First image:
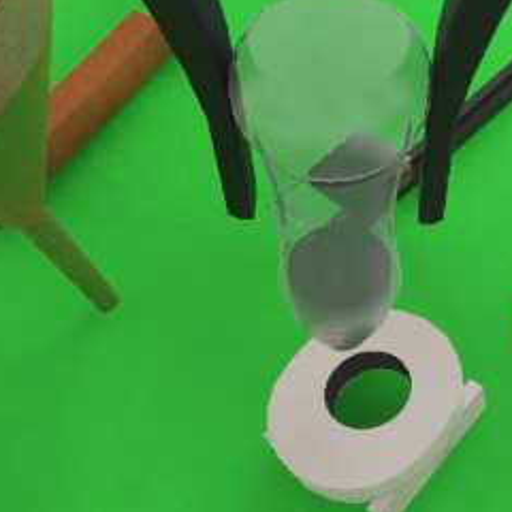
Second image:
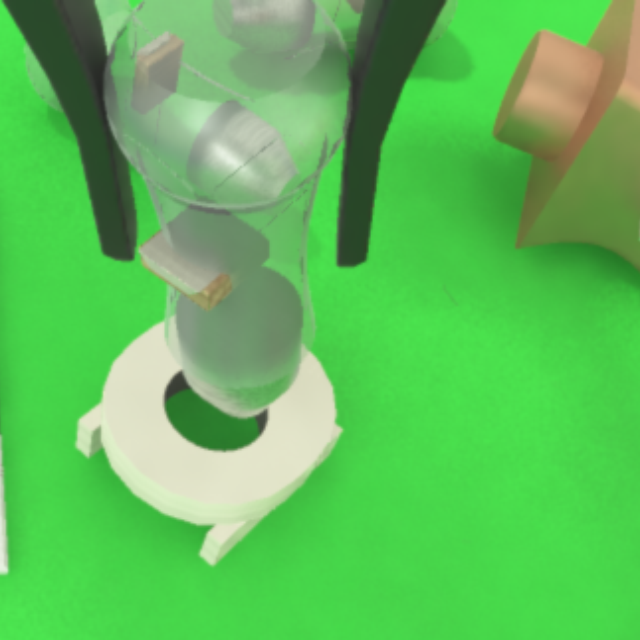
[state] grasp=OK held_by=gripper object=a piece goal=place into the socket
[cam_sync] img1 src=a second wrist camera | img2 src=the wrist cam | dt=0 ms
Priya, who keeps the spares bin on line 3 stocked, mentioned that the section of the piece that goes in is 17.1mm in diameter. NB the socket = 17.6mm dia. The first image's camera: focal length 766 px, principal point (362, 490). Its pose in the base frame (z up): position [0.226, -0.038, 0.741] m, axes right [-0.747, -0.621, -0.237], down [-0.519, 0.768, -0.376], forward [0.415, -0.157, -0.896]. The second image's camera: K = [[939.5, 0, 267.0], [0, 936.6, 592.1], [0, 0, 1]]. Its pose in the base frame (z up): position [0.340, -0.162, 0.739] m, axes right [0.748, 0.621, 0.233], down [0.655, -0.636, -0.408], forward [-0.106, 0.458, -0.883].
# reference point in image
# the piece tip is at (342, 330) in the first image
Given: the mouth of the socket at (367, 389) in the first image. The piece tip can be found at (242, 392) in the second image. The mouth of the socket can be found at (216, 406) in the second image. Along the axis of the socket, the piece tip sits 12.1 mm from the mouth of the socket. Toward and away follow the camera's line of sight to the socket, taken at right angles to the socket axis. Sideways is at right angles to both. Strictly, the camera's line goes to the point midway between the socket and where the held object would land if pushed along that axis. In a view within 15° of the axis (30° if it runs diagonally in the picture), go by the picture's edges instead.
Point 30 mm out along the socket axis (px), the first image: (323, 296)
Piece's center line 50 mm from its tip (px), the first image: (331, 91)
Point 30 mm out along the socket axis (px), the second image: (257, 277)
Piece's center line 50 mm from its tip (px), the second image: (229, 99)
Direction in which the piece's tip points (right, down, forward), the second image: [0.00, 0.40, 0.92]
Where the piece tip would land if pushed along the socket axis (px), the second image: (227, 437)
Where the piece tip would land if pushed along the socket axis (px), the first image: (358, 365)
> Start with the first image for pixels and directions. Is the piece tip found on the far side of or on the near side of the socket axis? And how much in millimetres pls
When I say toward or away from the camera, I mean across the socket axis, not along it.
Far side, 6.0 mm
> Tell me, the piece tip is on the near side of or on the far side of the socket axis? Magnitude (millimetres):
Far side, 6.0 mm
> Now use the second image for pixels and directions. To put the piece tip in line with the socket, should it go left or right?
Left
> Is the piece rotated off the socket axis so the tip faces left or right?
Right
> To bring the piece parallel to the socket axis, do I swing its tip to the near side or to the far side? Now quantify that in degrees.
Near side, 4 degrees
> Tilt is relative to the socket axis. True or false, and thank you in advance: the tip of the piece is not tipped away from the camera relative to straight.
False
